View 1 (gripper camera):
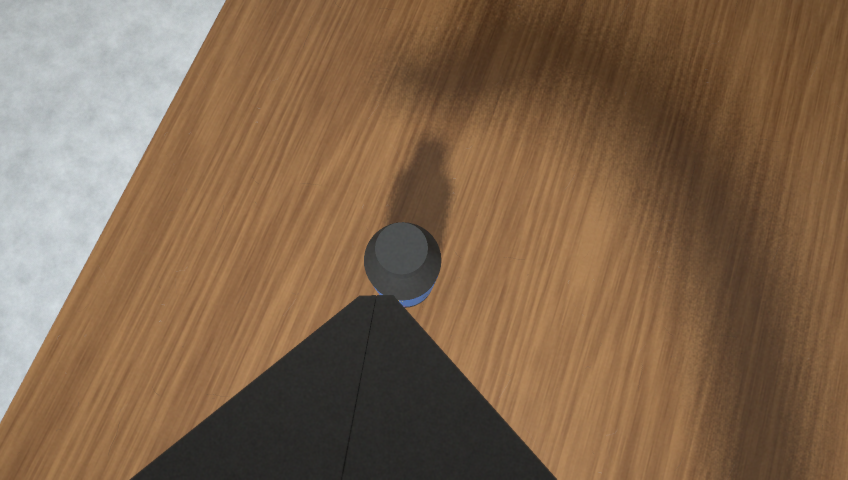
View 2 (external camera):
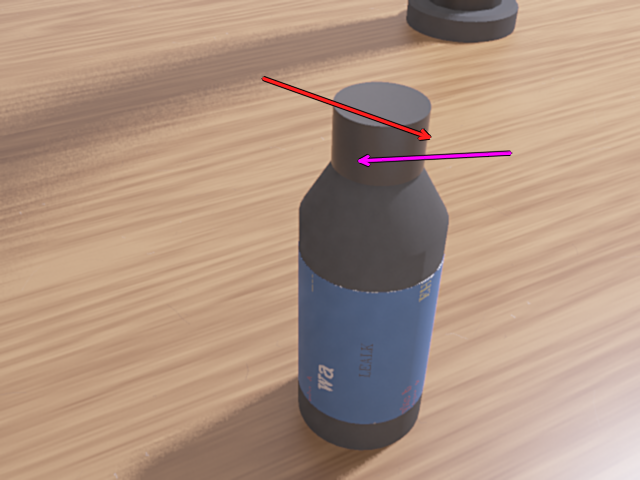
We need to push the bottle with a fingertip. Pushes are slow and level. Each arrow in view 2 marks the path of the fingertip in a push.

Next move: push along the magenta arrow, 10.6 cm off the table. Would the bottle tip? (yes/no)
yes
